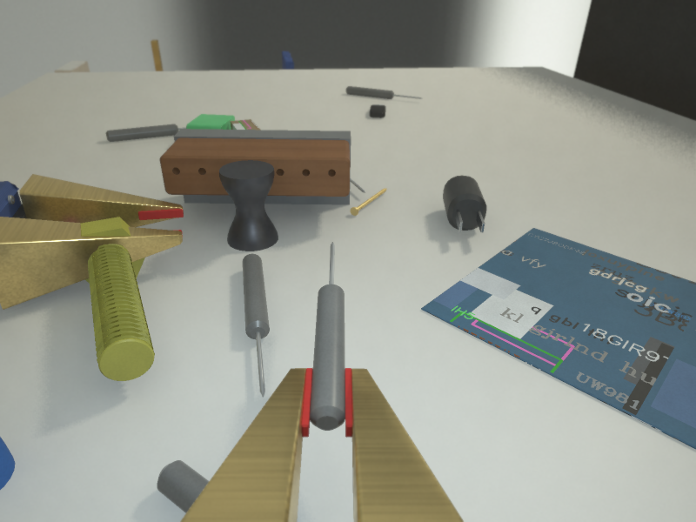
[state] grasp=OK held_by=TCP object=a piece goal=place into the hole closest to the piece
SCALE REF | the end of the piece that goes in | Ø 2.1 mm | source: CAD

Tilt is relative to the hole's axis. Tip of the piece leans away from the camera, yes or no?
No
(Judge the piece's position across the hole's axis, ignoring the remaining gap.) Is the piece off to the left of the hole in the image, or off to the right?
It's off to the right.
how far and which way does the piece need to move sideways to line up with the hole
2 mm left
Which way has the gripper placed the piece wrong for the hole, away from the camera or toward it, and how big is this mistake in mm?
Away from the camera, 2 mm.
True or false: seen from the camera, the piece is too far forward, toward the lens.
False
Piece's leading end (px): [332, 242]
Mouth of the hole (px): [331, 172]
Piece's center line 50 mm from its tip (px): [330, 310]
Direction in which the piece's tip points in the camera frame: [-0.01, -0.55, 0.84]
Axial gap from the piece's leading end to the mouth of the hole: 82 mm
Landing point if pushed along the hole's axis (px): [334, 176]
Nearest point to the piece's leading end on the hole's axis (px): [328, 237]
